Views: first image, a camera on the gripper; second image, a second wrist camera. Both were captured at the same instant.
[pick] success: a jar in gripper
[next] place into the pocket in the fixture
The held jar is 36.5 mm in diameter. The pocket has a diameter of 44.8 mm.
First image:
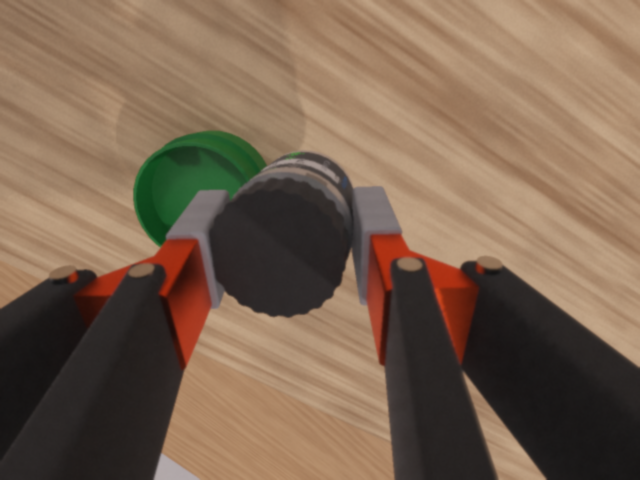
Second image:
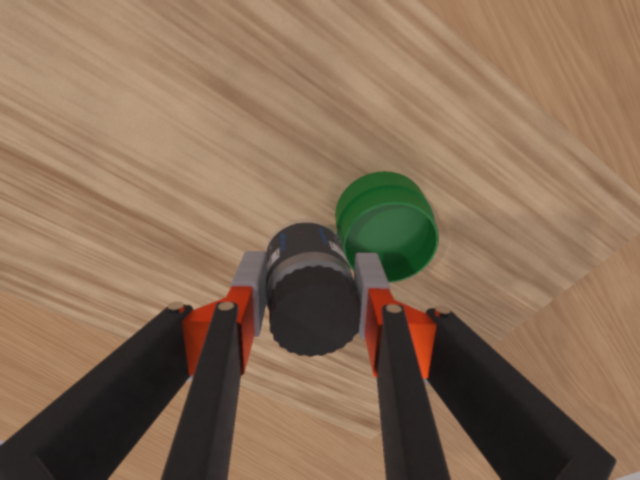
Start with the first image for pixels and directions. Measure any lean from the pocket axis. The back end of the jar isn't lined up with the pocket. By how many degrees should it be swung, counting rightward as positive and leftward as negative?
+7.0°
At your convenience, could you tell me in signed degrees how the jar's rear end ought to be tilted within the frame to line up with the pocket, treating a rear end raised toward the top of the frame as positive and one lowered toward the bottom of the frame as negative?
+2.5°
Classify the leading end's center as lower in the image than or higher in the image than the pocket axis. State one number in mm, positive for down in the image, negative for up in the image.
-3
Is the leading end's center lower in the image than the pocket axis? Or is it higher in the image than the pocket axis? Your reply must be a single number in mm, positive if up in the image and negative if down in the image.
3
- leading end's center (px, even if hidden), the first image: [306, 198]
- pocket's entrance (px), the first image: [195, 205]
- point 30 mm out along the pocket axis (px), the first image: [164, 230]
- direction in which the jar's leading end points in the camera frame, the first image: [0.12, -0.38, 0.92]
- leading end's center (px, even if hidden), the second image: [303, 250]
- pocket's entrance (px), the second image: [390, 245]
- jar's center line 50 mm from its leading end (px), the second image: [316, 319]
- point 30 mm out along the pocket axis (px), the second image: [402, 283]
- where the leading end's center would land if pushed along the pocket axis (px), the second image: [303, 247]
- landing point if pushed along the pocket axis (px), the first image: [307, 197]
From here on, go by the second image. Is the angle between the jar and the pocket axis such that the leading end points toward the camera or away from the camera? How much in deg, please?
away, 1.0 degrees
